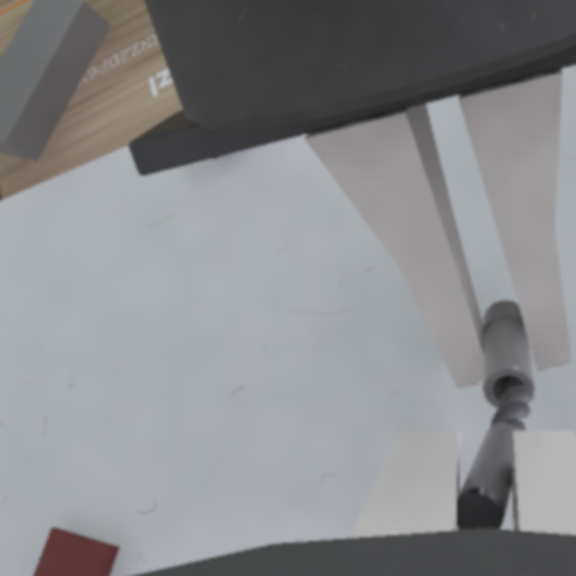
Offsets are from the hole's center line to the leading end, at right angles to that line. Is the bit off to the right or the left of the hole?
It's off to the right.

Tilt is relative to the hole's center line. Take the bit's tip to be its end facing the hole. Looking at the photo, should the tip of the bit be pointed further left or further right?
It should be pointed further left.

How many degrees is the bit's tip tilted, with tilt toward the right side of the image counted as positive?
4°

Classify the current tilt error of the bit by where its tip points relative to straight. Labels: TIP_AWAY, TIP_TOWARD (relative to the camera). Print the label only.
TIP_AWAY

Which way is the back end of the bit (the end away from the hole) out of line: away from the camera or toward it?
Toward it
